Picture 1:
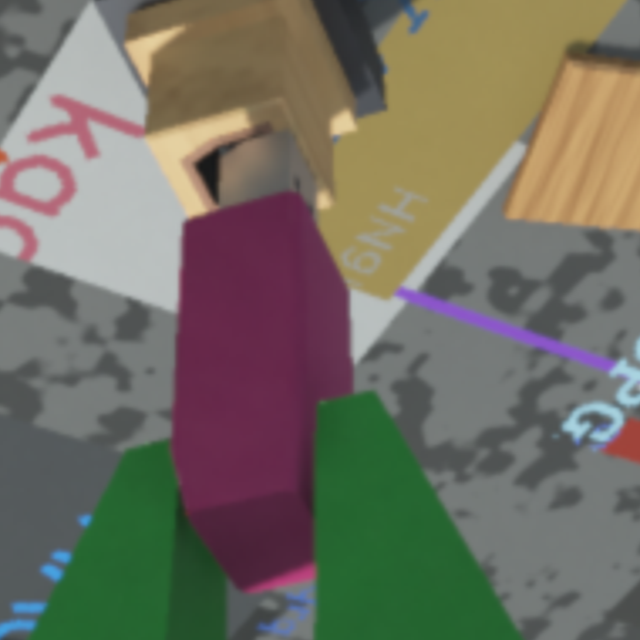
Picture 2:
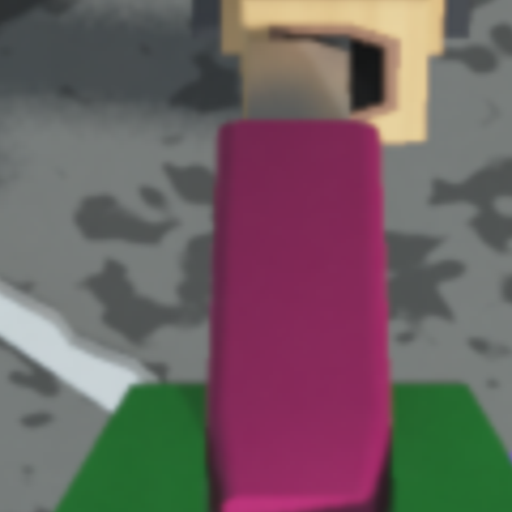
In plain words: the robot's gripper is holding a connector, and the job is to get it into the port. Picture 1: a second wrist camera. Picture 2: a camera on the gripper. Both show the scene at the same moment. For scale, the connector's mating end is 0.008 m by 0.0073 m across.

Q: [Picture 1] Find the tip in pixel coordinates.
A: [267, 166]

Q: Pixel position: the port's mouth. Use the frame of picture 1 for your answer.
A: [241, 174]

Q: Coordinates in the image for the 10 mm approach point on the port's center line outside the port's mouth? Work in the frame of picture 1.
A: [239, 247]

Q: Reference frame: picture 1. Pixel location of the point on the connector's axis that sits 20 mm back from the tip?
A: [267, 320]

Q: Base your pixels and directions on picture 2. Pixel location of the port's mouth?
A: [334, 75]

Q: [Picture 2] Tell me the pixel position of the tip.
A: [298, 77]

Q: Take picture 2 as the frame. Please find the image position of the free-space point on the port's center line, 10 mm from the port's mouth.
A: [336, 168]

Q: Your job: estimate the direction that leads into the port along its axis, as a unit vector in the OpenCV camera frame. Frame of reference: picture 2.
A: [0.00, -0.62, 0.79]

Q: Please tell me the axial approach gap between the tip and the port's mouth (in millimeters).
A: 0

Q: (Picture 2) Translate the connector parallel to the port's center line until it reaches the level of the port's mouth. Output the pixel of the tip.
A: [298, 76]

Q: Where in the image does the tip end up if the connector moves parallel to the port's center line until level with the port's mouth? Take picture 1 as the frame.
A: [267, 165]

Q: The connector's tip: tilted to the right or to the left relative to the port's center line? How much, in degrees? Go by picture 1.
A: 0°
